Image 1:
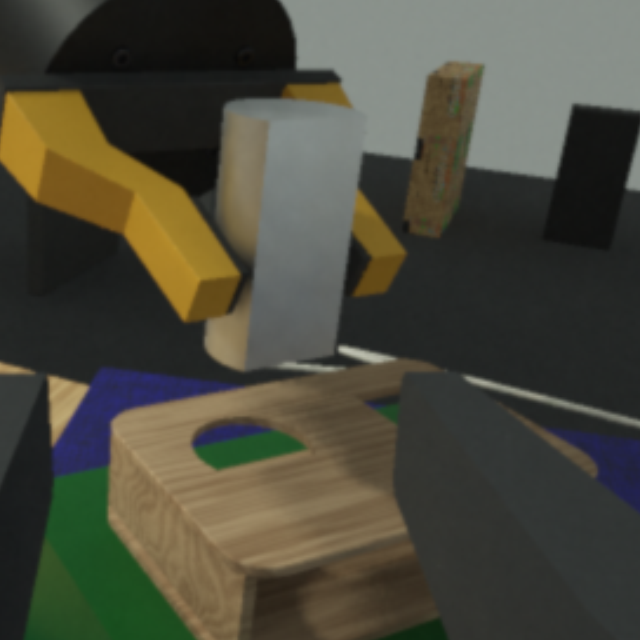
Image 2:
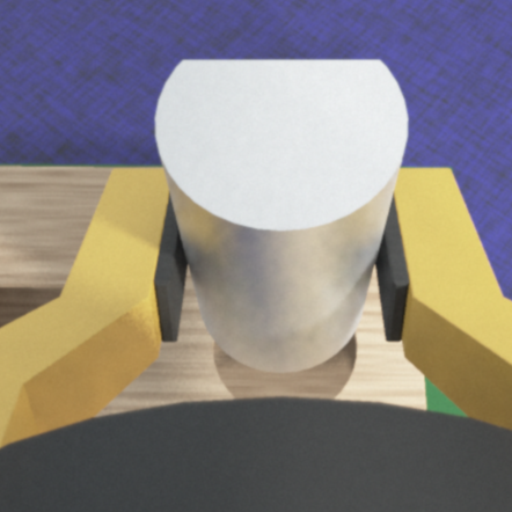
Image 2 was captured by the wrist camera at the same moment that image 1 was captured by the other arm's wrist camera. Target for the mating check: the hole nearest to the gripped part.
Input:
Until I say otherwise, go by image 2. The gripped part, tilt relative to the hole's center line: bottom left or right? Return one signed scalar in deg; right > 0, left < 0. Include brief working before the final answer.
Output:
Bottom at (281, 291)
50 mm back along its center line: (281, 130)
If it were straight, that would be at (281, 130)
The difference has a component of 0.0 px left
At about 8.5 px/mm, that's 0.0 / 8.5 = 0.0 mm
Its top leans asin(0.0 / 50) = 0° that way
Answer: 0

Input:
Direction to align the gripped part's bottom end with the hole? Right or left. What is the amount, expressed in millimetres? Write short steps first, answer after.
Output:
Bottom at (281, 291), hole at (284, 344)
Gap along the axis ≈ 25.8 mm
Pushed straight in, it lands at (281, 339)
Its miss has a component of 3.5 px left
Scale that way ≈ 4.96 px/mm
Offset = 3.5 / 4.96 = 0.7 mm
Answer: Right, 0.7 mm

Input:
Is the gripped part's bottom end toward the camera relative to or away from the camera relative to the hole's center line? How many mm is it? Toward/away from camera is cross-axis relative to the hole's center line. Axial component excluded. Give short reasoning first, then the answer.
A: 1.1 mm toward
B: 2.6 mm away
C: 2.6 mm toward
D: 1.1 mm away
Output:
Image 2: bottom at (281, 291), hole at (284, 344)
Image 1: bottom at (268, 348), hole at (252, 446)
Let g be the gap along the axis, d the offset away from image 2's camera, and s the offset to the right in image 2
s ≈ -0.7 mm
In image 2 it looks 9.0 mm out along the axis: 0.31 g + 0.95 d + 0.01 s = 9.0
In image 1 it looks 22.2 mm out along the axis: 0.87 g - 0.4 d - 0.29 s = 22.2
Solving: g = 25.8 mm, d = 1.1 mm
Answer: D

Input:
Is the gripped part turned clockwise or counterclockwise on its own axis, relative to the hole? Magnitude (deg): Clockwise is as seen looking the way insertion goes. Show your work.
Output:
Across its bottom, its midline runs from (198, 291) to (364, 291)
Matched to the hole, that would run from (198, 290) to (364, 291)
So it's rolled about 1° counterclockwise
Answer: Counterclockwise, 1°
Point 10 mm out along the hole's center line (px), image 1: (256, 408)
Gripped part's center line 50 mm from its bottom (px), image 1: (293, 124)
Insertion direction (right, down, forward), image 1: [-0.05, 0.92, 0.39]
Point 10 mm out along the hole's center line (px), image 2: (285, 327)
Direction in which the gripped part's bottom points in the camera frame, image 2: [0.00, 0.48, 0.88]
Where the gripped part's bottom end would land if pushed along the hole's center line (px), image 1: (257, 447)

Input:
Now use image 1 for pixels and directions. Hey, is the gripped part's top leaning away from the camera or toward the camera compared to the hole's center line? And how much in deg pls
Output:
0°
